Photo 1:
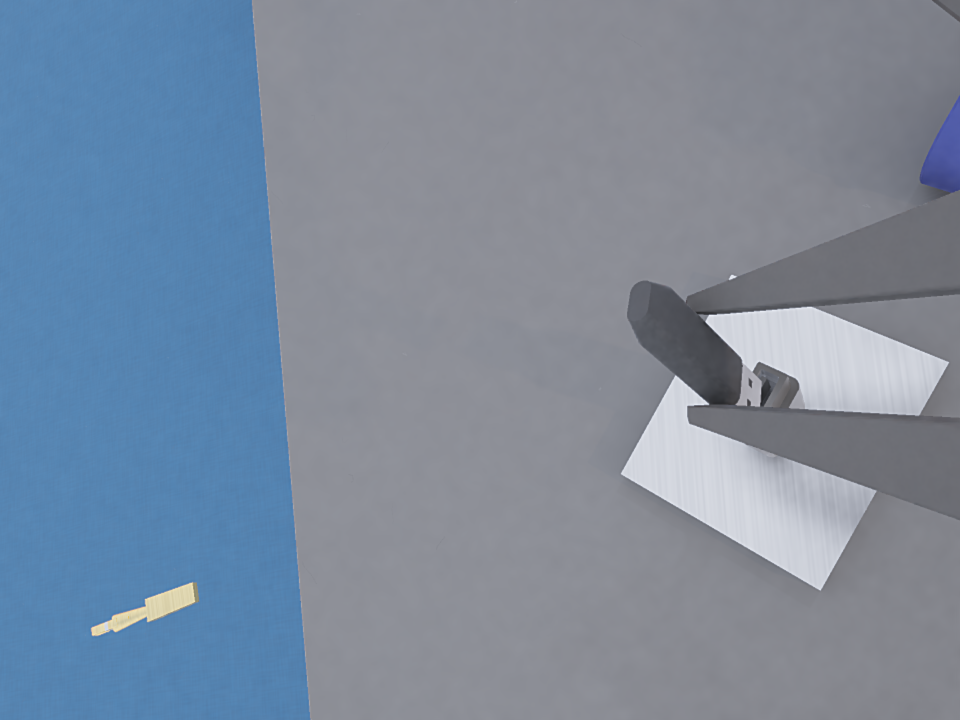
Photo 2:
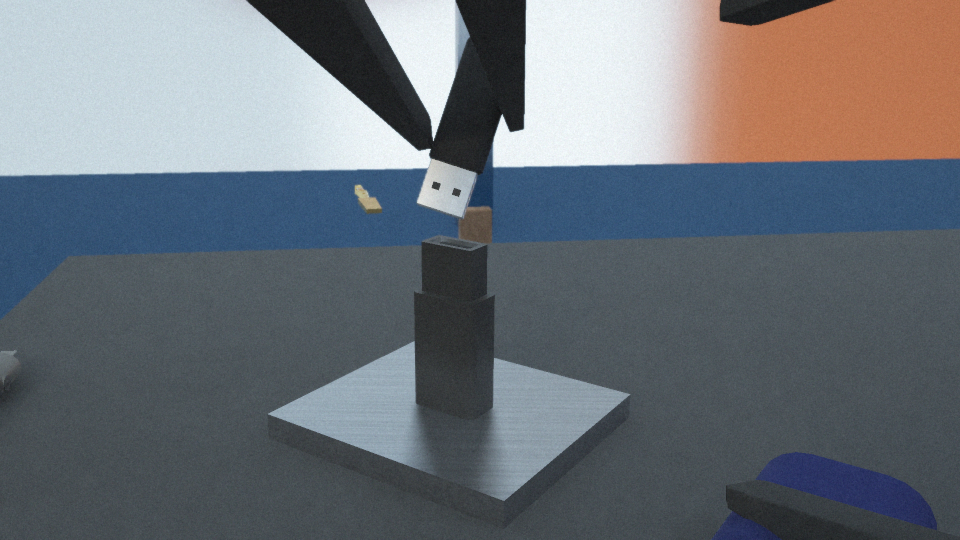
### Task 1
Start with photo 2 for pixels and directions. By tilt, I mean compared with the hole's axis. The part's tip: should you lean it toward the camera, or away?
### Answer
away
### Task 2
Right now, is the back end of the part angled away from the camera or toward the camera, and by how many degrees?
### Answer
Away from the camera, 18 degrees
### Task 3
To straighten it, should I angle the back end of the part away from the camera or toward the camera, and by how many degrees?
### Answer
Toward the camera, 18 degrees
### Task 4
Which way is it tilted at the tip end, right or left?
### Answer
left
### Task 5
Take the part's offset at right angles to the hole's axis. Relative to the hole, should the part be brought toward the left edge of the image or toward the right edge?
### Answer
It should be brought toward the right edge.
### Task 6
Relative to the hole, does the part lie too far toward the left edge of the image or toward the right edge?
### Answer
It lies too far toward the left edge.
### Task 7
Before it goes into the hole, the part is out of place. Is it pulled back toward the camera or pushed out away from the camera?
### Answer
Pushed out
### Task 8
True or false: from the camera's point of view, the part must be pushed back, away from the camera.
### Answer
False
